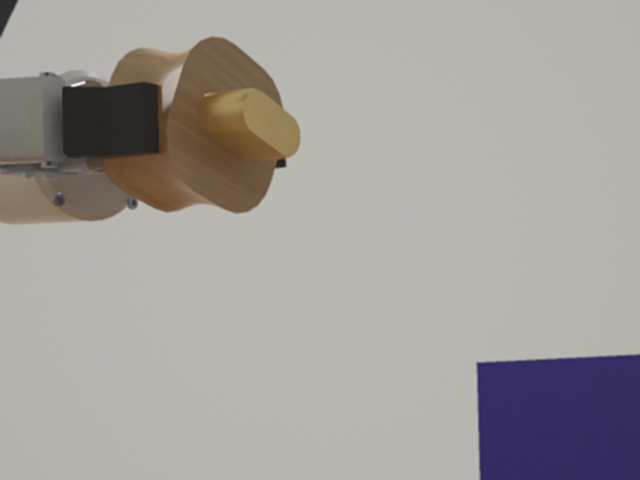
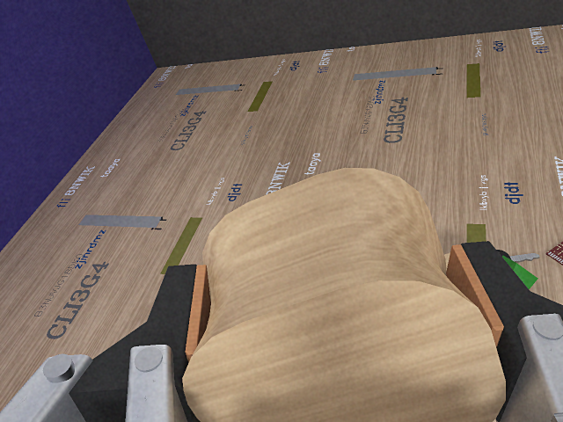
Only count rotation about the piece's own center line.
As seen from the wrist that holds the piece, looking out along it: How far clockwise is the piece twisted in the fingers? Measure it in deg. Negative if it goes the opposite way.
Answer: -20

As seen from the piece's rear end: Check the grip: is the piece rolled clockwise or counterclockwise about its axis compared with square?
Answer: Counterclockwise

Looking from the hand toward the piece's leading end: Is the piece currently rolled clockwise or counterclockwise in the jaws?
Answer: Counterclockwise

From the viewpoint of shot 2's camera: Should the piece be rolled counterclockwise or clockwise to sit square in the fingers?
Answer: Clockwise
